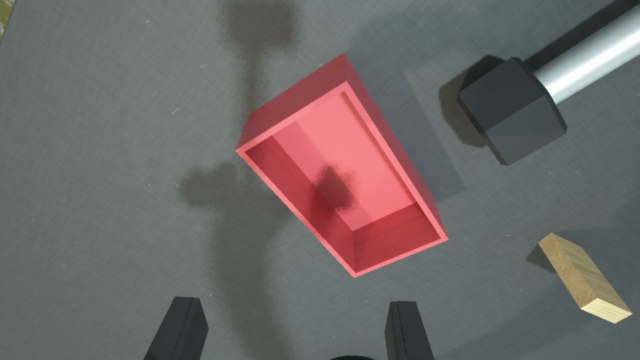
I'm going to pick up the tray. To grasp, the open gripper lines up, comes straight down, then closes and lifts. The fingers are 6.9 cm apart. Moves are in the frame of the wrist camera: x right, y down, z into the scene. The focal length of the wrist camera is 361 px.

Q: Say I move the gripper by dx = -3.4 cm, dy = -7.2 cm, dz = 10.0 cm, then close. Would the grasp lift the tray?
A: Yes
